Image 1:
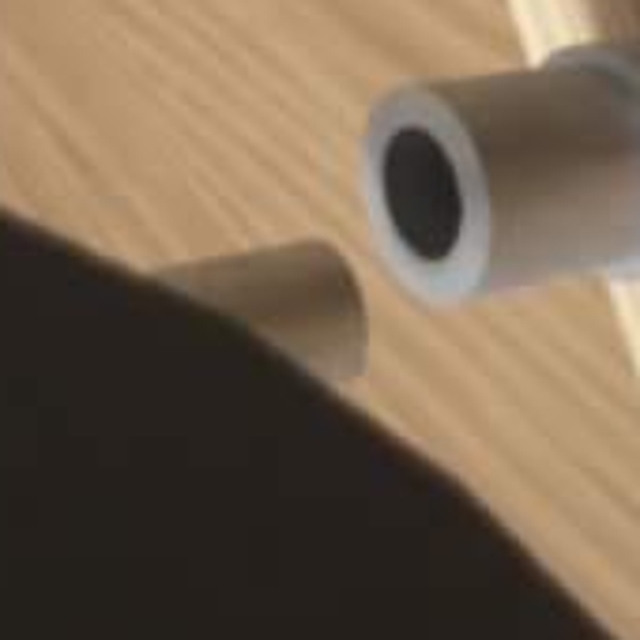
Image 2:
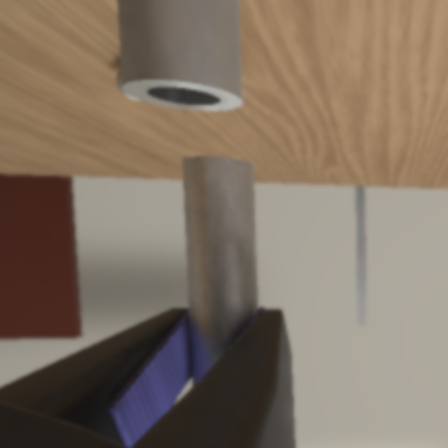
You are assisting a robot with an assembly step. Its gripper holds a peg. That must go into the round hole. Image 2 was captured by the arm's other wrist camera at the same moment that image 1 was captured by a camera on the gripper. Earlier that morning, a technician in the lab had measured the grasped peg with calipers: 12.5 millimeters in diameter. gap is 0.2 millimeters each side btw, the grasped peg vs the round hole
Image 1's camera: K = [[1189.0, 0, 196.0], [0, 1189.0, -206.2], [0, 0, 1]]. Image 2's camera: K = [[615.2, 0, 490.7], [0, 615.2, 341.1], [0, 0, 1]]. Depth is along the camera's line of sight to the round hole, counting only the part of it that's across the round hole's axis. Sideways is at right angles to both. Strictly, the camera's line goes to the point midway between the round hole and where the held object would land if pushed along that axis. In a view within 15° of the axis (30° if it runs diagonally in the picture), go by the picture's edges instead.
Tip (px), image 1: (328, 310)
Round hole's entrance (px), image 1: (420, 192)
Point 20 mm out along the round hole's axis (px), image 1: (243, 224)
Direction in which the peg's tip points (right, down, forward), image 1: [0.89, 0.01, 0.45]
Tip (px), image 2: (218, 162)
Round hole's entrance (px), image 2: (184, 96)
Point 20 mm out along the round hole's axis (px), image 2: (188, 201)
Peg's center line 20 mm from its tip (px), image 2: (222, 268)
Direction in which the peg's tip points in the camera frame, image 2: [0.01, -0.99, -0.11]
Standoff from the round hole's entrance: 12.9 mm
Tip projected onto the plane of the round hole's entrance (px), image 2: (216, 91)
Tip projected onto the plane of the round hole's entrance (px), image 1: (442, 284)
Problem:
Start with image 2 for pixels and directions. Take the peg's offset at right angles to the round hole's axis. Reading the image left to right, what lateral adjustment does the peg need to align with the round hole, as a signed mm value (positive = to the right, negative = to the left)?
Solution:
-5.5 mm
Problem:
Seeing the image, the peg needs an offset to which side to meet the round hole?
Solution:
The left
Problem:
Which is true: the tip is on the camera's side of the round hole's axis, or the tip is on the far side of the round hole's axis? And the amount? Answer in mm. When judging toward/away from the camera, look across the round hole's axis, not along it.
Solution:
6.5 mm to the camera's side
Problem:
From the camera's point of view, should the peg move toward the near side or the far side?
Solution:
Toward the far side.
